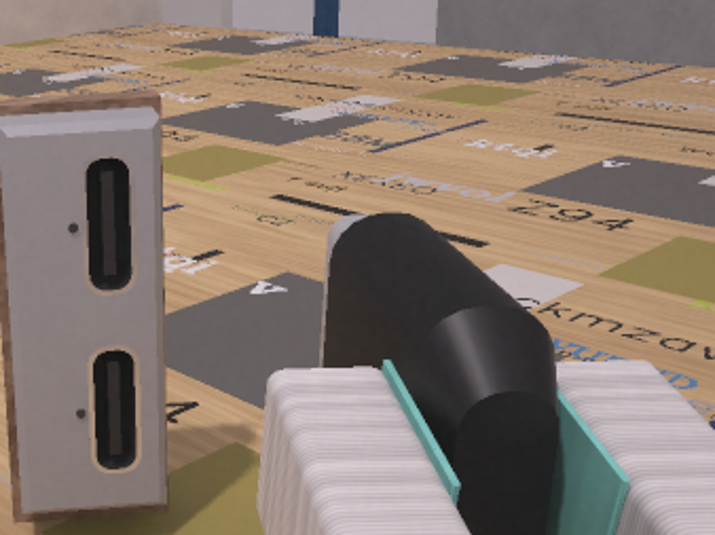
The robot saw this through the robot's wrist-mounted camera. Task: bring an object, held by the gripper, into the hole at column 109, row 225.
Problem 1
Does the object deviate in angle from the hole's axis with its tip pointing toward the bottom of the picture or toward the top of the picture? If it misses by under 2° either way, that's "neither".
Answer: neither
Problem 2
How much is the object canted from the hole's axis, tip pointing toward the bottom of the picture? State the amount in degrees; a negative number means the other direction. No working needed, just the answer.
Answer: -1
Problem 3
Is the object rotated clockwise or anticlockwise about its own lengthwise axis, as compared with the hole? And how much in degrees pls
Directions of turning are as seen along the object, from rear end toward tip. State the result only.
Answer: clockwise, 1°
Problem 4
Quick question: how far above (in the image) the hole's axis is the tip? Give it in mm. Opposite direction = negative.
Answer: 10.9
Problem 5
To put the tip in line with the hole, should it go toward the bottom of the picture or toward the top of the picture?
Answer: down
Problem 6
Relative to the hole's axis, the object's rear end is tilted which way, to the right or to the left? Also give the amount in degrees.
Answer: left, 3°
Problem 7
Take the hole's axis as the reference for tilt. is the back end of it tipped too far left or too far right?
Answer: left
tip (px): x=353, y=314
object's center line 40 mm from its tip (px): x=483, y=488
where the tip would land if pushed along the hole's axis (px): x=220, y=170
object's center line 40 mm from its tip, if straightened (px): x=504, y=478
